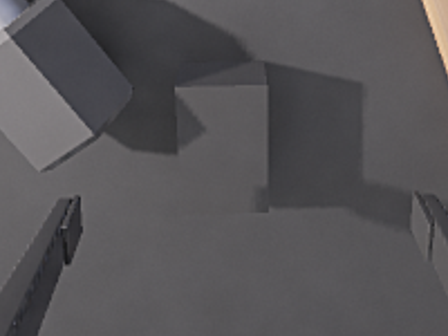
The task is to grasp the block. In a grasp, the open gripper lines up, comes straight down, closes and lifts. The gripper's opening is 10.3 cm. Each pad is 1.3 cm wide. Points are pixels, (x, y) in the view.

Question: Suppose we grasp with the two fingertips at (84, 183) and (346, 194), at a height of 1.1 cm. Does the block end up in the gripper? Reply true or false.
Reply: true
